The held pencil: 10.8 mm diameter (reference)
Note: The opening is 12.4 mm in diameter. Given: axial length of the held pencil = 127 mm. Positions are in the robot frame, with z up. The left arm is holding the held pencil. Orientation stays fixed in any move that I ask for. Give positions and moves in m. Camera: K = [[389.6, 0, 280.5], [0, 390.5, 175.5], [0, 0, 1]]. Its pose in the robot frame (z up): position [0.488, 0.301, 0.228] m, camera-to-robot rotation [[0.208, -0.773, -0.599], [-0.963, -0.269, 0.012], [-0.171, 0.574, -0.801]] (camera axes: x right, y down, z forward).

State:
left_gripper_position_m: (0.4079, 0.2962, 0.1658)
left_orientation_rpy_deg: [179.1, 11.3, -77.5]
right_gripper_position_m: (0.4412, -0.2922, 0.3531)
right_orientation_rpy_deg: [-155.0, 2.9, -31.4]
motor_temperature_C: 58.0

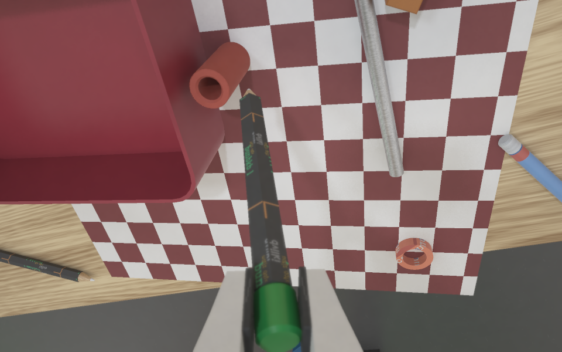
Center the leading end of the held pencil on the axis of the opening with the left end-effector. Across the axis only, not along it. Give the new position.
(0.3978, 0.3176, 0.1658)
